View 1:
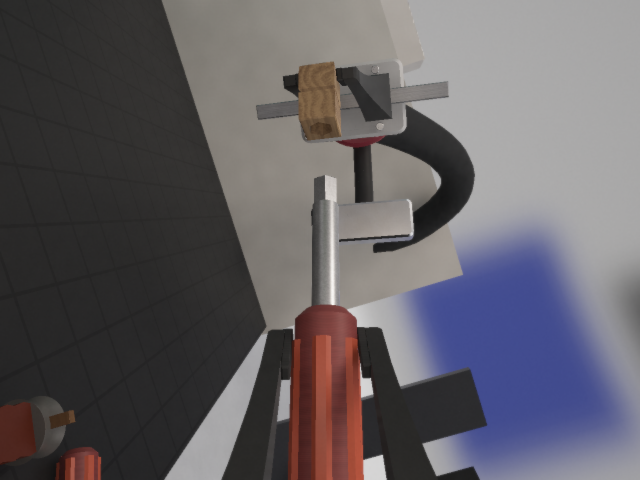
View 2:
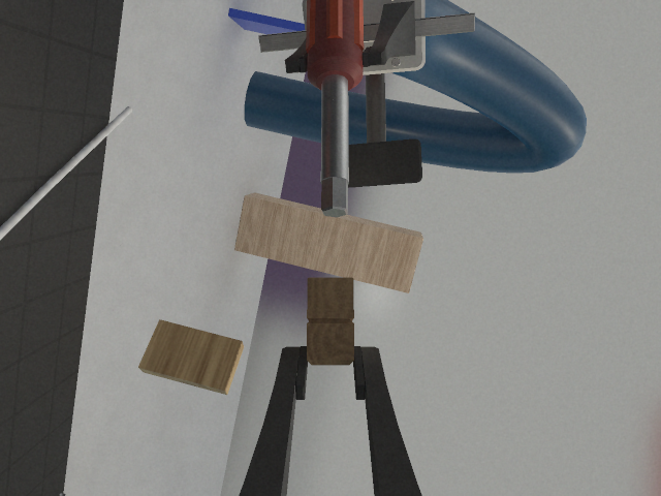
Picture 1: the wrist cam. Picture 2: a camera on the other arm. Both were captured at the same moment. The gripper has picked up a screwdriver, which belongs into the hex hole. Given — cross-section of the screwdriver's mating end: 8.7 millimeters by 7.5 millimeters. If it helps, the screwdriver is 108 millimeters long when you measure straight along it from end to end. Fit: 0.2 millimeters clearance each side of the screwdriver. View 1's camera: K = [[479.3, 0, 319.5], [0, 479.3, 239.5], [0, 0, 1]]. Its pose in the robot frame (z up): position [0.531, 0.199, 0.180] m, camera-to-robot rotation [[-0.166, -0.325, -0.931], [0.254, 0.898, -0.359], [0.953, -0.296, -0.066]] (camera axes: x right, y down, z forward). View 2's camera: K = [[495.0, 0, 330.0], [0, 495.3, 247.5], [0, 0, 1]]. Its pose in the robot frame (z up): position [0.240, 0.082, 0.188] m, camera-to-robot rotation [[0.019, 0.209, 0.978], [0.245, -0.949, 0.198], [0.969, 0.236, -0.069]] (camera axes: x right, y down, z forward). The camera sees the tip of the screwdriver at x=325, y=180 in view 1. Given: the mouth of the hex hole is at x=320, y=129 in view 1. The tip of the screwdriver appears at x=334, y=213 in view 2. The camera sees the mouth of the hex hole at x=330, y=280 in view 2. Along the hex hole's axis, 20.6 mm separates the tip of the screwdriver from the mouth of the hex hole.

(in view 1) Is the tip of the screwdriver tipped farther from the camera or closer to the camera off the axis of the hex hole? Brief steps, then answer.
If it were straight, the screwdriver would be seen about 64° from end-on
It's seen about 58° from end-on
Its rear end leans 64 - 58 = 6° closer to the camera, so its tip points farther from the camera
Answer: farther
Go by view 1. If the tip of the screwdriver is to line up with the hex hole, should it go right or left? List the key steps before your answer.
Tip at x=325, y=180, hex hole at x=320, y=129
Gap along the axis ≈ 20.6 mm
Pushed straight in, it lands at x=324, y=128
Its miss has a component of 3.6 px right
Scale that way ≈ 2.79 px/mm
Offset = 3.6 / 2.79 = 1.3 mm
Answer: left
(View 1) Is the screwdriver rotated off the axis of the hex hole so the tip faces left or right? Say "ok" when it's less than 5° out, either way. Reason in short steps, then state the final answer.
Tip at x=325, y=180
50 mm back along its center line: x=325, y=322
If it were straight, that would be at x=327, y=326
The difference has a component of 2.0 px left
At about 3.28 px/mm, that's 2.0 / 3.28 = 0.6 mm
Its rear end leans asin(0.6 / 50) = 1° that way, so its tip points right
Answer: ok
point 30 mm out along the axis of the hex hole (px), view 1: x=321, y=206
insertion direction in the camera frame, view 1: [-0.01, -0.94, 0.33]
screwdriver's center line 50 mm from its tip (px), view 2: x=335, y=73
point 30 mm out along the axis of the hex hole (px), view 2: x=330, y=183
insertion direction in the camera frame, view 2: [0.00, 0.98, -0.21]
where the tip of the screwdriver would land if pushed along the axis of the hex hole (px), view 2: x=334, y=280
